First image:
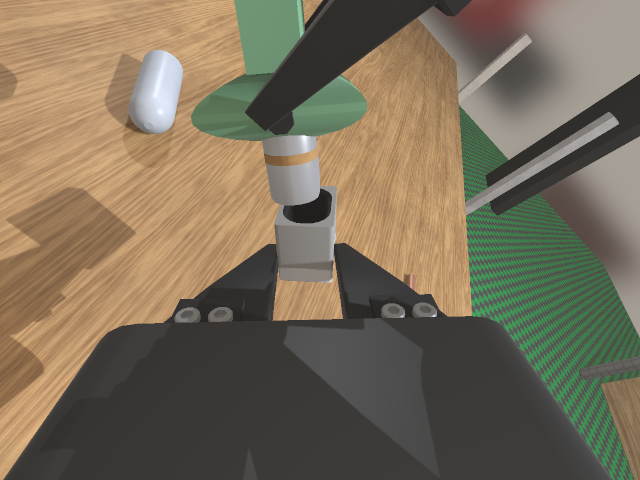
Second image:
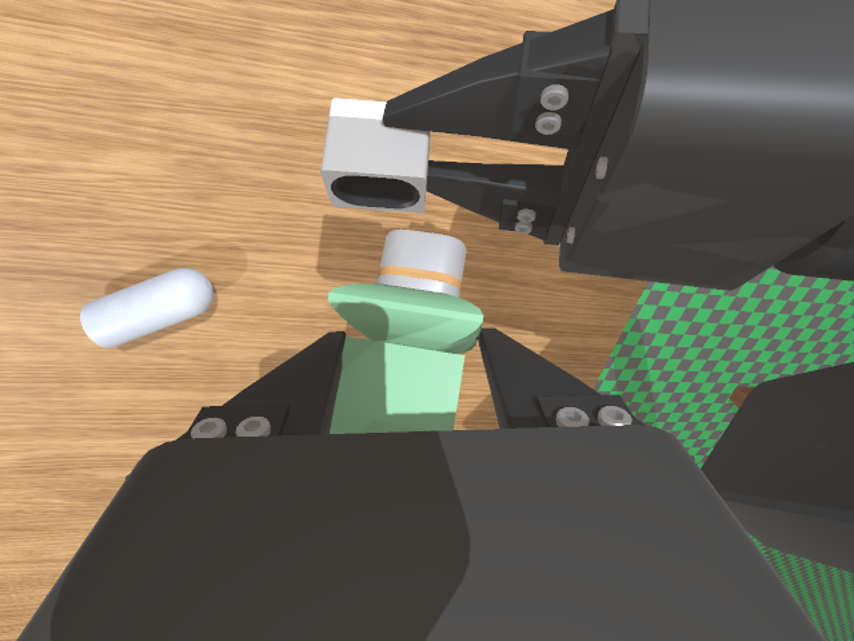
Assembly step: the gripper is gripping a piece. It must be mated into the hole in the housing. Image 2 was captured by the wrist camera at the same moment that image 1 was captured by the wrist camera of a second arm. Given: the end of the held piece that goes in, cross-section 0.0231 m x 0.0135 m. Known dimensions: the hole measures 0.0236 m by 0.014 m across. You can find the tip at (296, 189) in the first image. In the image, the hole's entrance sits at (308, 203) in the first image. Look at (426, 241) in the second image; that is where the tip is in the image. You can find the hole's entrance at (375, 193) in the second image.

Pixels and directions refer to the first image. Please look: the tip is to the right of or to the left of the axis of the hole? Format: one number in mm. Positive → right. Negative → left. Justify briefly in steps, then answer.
Tip at (296, 189), hole at (308, 203)
Gap along the axis ≈ 13.2 mm
Pushed straight in, it lands at (298, 228)
Its miss has a component of 10.4 px left
Scale that way ≈ 3.05 px/mm
Offset = 10.4 / 3.05 = 3.4 mm
=> -3.4
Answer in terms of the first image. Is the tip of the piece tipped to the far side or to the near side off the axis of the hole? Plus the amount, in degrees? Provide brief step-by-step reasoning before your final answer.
If it were straight, the piece would be seen about 63° from end-on
It's seen about 70° from end-on
Its rear end leans 70 - 63 = 7° to the far side, so its tip points to the near side
=> 7° to the near side
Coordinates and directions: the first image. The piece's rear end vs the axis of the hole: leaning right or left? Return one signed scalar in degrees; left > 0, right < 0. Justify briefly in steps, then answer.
Tip at (296, 189)
30 mm back along its center line: (283, 73)
If it were straight, that would be at (291, 74)
The difference has a component of 9.3 px left
At about 4.19 px/mm, that's 9.3 / 4.19 = 2.2 mm
Its rear end leans asin(2.2 / 30) = 4° that way, so its tip points right
=> 4
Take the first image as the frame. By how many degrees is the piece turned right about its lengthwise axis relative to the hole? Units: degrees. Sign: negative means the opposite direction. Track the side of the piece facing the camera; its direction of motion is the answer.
5
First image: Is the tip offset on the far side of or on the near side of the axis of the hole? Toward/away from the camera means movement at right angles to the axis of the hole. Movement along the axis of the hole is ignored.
near side
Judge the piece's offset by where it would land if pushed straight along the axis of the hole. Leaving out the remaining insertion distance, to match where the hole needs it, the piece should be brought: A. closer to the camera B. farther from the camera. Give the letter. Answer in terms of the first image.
B
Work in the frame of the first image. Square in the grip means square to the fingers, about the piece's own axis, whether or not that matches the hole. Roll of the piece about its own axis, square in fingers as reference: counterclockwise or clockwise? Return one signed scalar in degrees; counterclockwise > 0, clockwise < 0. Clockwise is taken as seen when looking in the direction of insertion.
5
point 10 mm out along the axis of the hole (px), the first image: (307, 177)
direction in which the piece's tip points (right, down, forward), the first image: [0.08, 0.87, 0.49]
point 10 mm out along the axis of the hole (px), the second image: (372, 224)
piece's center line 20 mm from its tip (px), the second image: (414, 309)
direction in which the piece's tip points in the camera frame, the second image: [0.17, -0.97, 0.19]
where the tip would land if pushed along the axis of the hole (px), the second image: (429, 199)
